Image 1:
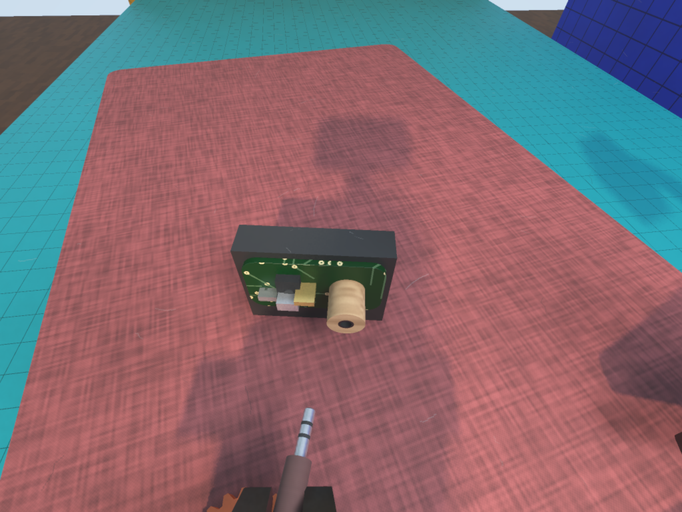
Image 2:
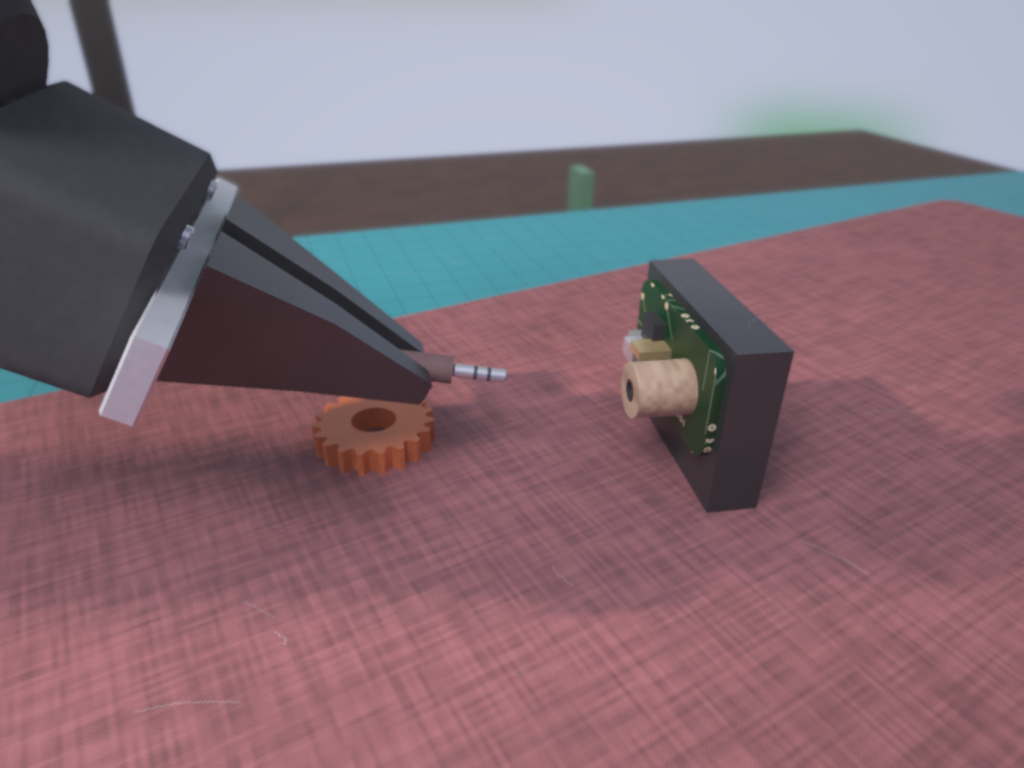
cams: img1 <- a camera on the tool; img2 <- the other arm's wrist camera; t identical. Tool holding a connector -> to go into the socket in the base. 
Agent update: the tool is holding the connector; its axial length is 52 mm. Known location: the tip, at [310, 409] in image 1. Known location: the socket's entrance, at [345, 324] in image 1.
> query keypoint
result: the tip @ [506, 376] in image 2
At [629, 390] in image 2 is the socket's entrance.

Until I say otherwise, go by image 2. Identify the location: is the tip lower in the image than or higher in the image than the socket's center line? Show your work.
Tip at [506, 376], socket at [629, 390]
Gap along the axis ≈ 29.8 mm
Pushed straight in, it lands at [618, 368]
Its miss has a component of 22.2 px up in the image
Scale that way ≈ 3.88 px/mm
Offset = 22.2 / 3.88 = 5.7 mm
=> Higher
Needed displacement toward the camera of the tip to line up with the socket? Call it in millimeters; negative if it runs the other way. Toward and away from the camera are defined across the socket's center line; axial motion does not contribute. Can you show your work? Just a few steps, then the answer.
Image 2: tip at [506, 376], socket at [629, 390]
Image 1: tip at [310, 409], socket at [345, 324]
Let g be the gap along the axis, d the offset away from image 2's camera, and s the offset downward in image 2
s ≈ -5.7 mm
In image 2 it looks 30.9 mm out along the axis: 0.95 g + 0.31 d + 0.01 s = 30.9
In image 1 it looks -10.2 mm across the axis (right is positive): -0.87 d + 0.49 s = -10.2
Solving: g = 29.8 mm, d = 8.5 mm
=> 8.5
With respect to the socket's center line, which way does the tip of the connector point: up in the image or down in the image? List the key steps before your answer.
Tip at [506, 376]
10 mm back along its center line: [468, 371]
If it were straight, that would be at [468, 379]
The difference has a component of 7.1 px up in the image
At about 3.91 px/mm, that's 7.1 / 3.91 = 1.8 mm
Its back end leans asin(1.8 / 10) = 10° that way, so its tip points down in the image
=> Down
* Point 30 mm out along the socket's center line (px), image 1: [343, 411]
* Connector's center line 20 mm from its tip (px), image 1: [293, 485]
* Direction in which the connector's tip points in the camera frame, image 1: [0.15, -0.65, 0.74]
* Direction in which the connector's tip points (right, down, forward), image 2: [0.99, 0.12, 0.12]
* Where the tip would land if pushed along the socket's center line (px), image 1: [318, 322]
